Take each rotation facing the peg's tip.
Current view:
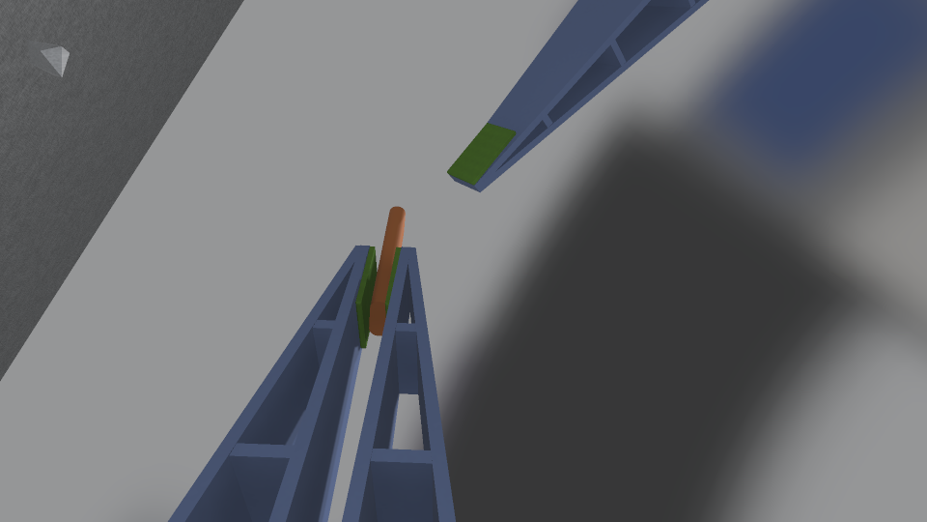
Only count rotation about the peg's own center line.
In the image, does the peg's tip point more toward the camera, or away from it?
away
